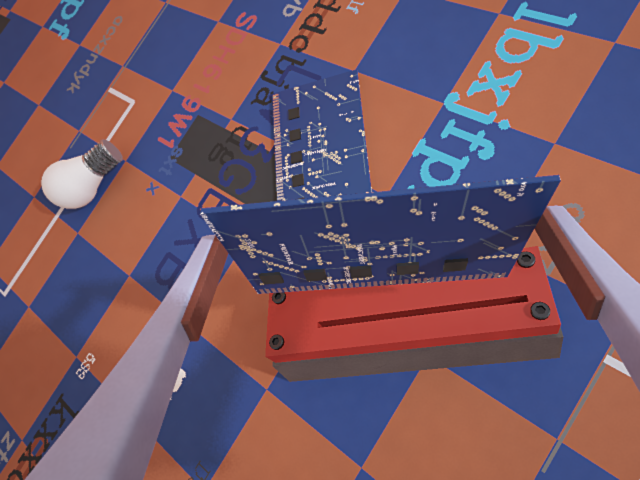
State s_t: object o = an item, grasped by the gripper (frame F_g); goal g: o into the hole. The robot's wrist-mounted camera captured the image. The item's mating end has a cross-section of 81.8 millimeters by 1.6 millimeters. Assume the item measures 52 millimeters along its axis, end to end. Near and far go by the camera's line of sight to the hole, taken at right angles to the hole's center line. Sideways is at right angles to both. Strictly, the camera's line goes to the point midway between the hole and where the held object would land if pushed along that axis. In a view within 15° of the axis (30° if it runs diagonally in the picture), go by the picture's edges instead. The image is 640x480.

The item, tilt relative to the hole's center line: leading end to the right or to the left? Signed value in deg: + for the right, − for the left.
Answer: -10
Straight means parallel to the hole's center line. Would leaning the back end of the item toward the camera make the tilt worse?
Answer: Yes
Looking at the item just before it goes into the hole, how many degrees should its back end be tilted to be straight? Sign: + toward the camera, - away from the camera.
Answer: -6°
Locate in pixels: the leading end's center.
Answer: (378, 283)
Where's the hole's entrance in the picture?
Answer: (415, 312)
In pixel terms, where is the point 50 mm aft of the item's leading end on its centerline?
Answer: (371, 199)
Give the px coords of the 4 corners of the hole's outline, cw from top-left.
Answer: (319, 321), (524, 295), (526, 301), (319, 327)
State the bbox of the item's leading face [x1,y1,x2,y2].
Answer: [263, 273, 501, 293]
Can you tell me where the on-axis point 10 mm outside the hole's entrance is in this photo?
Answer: (411, 303)
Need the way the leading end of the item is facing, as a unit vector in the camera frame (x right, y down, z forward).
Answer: [0.15, 0.48, 0.87]
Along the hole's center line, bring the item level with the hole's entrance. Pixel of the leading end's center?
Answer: (399, 320)
